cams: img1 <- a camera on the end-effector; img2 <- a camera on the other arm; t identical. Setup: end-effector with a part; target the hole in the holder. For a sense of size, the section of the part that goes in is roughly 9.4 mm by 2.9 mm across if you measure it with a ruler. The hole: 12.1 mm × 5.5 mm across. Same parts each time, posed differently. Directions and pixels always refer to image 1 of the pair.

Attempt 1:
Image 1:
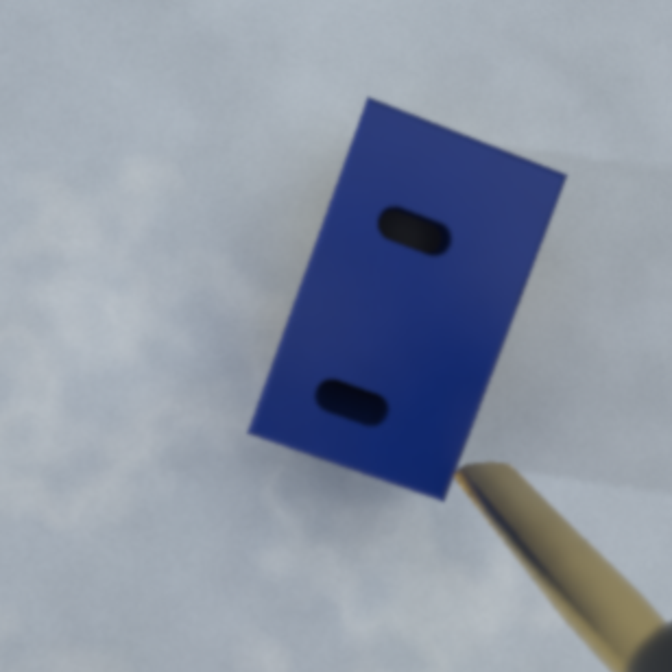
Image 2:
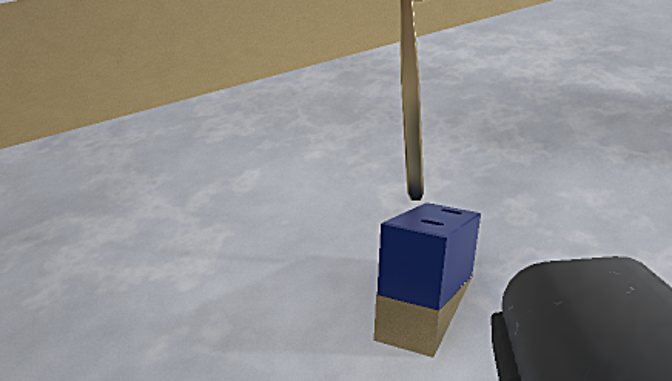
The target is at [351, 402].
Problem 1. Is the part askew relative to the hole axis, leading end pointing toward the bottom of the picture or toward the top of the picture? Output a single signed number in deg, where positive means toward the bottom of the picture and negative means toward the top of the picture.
-2.7
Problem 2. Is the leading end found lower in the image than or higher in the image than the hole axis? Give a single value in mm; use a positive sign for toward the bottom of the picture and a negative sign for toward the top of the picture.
10.5
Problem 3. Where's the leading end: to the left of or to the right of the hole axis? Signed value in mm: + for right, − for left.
19.9
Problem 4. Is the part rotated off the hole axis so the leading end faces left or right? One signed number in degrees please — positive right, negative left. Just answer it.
-7.7
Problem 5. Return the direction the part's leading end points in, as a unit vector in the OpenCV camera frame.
[-0.22, -0.17, 0.96]

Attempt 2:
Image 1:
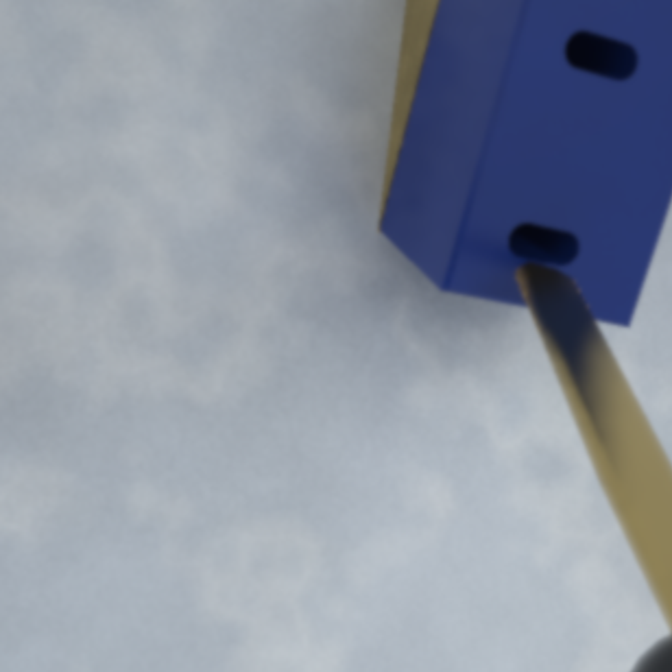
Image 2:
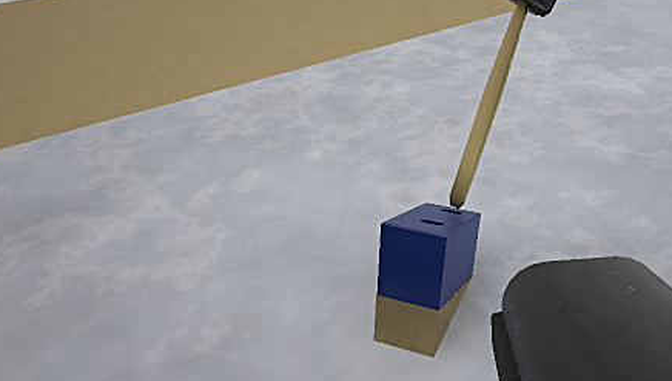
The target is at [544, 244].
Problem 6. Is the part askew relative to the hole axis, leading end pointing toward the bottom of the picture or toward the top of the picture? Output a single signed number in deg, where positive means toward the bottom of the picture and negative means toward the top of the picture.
-4.4
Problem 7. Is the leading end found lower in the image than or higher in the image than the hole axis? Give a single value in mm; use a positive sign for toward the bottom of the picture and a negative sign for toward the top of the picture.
3.3
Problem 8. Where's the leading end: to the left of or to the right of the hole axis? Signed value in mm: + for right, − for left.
-1.2
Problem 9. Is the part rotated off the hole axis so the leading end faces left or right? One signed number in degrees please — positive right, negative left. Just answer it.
12.0
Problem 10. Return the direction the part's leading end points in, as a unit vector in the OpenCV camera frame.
[-0.12, -0.45, 0.88]
